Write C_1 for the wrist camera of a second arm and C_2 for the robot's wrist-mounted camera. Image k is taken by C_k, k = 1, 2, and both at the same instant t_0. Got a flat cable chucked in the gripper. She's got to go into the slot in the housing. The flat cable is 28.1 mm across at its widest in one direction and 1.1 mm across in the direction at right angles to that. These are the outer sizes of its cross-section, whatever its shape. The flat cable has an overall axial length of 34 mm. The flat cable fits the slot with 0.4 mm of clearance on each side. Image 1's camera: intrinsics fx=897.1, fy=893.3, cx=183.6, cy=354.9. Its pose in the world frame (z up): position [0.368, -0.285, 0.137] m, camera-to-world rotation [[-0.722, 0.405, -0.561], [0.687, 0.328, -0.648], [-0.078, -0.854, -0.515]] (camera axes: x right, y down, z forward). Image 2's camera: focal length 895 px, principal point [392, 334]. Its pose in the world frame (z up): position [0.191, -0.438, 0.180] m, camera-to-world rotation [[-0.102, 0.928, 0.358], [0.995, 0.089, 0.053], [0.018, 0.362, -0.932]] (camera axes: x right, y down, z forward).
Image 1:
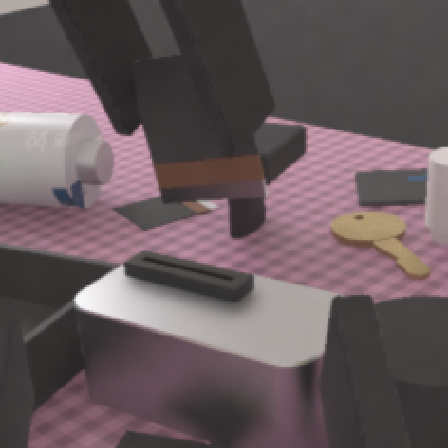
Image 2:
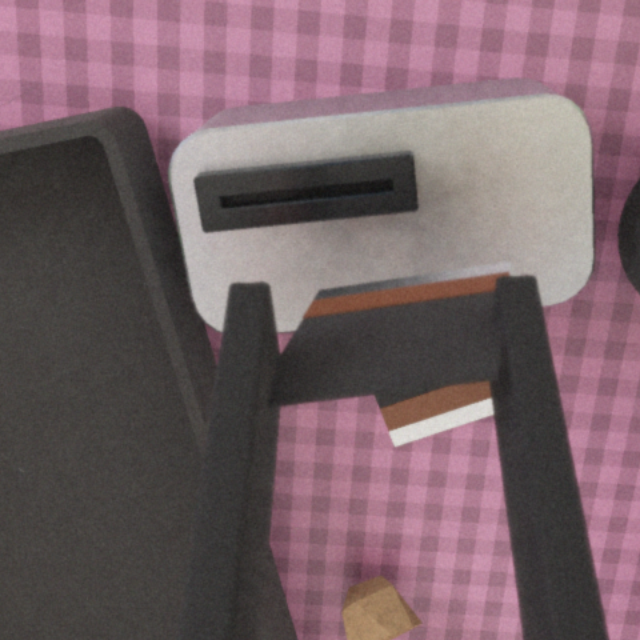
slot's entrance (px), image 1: [186, 268]
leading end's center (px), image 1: [213, 199]
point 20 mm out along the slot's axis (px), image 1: [180, 197]
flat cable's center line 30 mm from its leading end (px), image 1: [182, 73]
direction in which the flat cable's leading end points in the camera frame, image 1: [0.25, 0.86, 0.44]
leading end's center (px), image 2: [413, 279]
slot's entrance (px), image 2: [306, 194]
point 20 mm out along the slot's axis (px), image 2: [296, 224]
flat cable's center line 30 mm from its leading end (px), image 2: [377, 374]
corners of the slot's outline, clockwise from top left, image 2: [219, 198], [392, 180], [393, 191], [221, 209]
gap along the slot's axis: 25 mm
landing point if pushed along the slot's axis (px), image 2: [407, 234]
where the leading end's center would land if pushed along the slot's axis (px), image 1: [220, 293]

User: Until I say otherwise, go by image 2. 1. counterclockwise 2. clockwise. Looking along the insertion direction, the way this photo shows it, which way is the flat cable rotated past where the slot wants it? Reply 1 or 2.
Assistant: 1

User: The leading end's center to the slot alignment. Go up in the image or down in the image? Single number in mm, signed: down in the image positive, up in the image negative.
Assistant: -7

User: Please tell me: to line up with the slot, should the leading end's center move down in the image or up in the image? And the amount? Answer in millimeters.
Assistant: up, 7 mm

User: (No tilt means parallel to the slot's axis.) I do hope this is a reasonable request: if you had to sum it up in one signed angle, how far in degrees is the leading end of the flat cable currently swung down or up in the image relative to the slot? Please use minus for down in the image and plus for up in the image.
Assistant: +3°

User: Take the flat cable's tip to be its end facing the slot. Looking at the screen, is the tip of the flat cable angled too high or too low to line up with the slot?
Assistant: Too high

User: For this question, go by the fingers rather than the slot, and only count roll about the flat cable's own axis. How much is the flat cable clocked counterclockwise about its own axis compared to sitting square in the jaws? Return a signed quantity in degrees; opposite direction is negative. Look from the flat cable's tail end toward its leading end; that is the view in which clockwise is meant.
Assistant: 11

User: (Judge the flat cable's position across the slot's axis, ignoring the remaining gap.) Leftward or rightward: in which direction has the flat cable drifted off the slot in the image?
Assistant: Rightward

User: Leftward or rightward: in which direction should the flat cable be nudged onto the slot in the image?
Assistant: Leftward
